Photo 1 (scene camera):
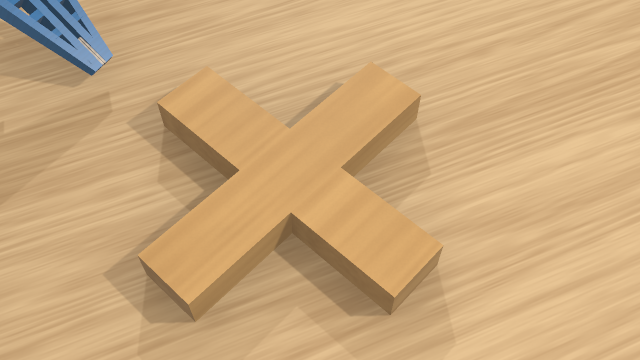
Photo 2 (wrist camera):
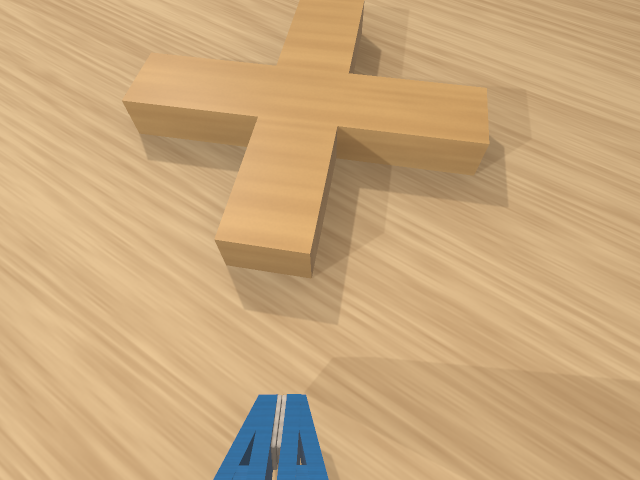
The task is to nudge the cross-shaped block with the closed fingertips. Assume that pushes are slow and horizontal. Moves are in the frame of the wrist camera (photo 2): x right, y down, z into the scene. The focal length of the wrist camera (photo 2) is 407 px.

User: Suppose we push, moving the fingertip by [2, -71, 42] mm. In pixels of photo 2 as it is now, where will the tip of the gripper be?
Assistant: [299, 151]

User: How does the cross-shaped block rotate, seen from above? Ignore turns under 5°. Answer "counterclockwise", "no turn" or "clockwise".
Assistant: no turn
